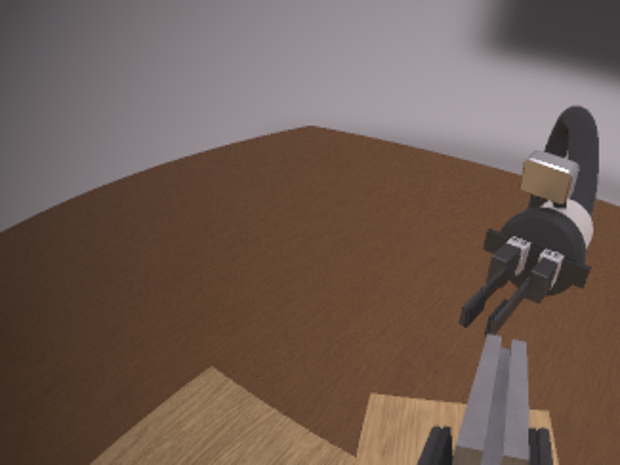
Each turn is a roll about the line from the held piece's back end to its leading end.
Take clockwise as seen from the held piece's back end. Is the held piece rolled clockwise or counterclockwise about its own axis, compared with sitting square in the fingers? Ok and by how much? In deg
clockwise, 12.7 deg
